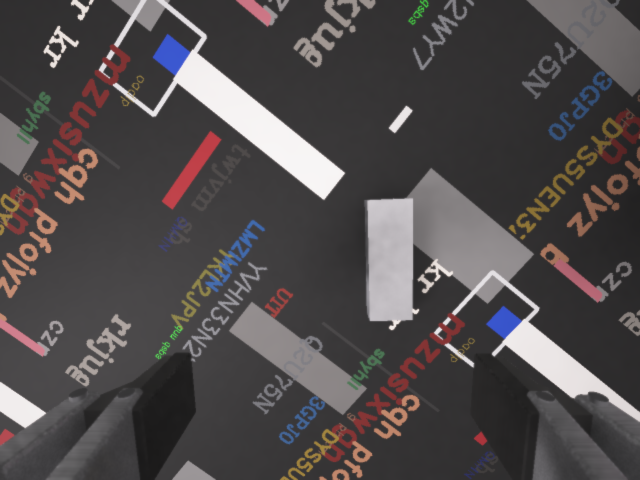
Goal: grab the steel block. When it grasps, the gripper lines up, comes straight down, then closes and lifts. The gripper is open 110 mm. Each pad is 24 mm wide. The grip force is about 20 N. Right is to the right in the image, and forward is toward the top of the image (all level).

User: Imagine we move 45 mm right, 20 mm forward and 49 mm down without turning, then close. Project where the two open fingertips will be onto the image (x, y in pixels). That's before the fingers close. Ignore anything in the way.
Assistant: (312, 295) and (515, 295)

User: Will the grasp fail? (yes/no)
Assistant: no
